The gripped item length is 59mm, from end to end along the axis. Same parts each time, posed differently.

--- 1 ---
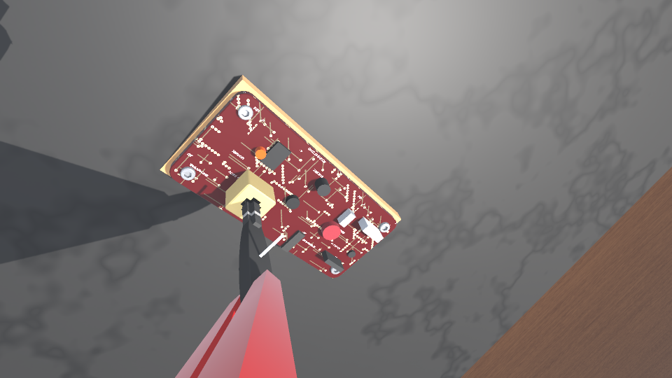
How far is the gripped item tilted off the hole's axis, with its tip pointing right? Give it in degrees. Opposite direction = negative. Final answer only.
0

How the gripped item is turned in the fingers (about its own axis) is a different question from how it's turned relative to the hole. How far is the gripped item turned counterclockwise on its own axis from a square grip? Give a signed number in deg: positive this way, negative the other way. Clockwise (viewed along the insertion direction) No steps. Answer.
0

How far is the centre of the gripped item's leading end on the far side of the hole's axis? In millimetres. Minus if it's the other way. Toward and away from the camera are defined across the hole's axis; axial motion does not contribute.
0.2

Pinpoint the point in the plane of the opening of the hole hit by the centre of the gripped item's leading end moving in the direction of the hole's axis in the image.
[250, 206]

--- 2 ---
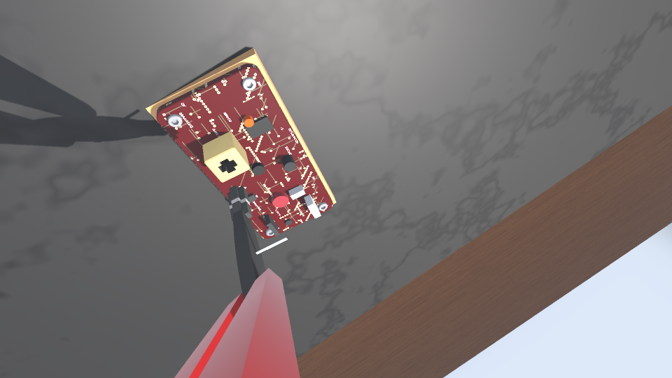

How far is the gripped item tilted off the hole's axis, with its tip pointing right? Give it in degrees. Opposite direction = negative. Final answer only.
0

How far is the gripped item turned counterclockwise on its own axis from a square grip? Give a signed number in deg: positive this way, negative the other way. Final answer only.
-19

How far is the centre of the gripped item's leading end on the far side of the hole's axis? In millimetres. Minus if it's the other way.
-6.6

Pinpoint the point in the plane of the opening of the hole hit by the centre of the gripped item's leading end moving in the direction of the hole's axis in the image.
[229, 151]

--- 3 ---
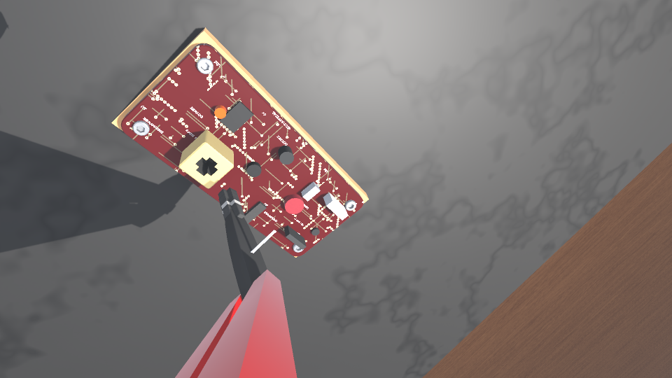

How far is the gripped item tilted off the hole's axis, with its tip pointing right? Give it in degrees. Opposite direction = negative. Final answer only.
-12

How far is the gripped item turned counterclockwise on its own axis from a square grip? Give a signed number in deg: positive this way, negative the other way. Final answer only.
0

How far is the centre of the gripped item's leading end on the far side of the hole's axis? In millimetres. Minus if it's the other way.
6.2

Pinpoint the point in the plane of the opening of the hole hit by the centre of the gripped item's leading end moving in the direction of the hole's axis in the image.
[227, 184]

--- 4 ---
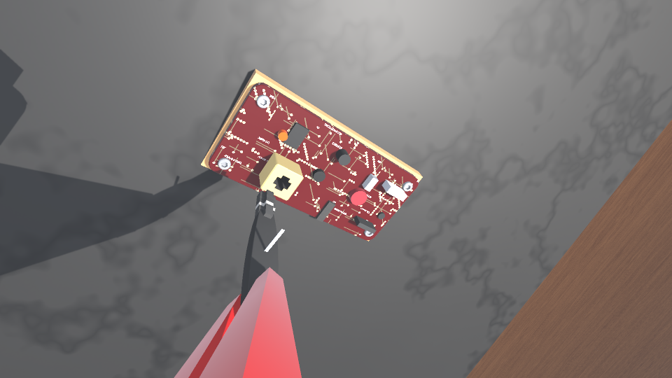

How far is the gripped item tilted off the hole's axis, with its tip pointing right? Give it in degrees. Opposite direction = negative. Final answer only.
8

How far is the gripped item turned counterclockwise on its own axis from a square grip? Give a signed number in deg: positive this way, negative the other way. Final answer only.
13

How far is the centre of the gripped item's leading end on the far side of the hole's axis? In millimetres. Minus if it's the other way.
-6.7

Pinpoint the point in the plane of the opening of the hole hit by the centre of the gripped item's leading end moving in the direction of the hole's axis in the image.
[262, 171]

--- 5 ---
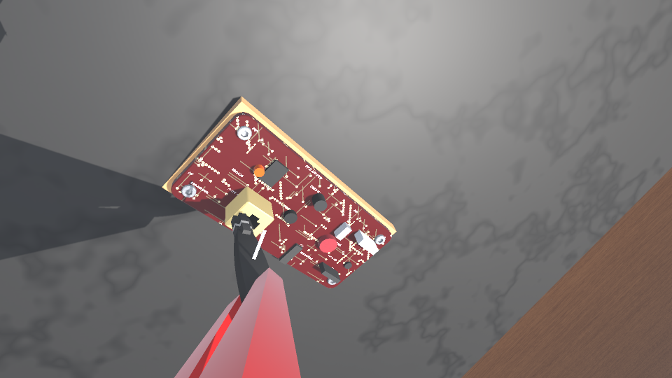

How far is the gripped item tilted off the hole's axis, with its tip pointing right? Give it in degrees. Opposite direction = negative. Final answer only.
-6

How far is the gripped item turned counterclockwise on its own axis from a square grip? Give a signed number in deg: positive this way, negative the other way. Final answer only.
22

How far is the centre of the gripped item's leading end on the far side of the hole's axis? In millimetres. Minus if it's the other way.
-3.0

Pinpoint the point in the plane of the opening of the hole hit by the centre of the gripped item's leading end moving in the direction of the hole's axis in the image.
[239, 216]
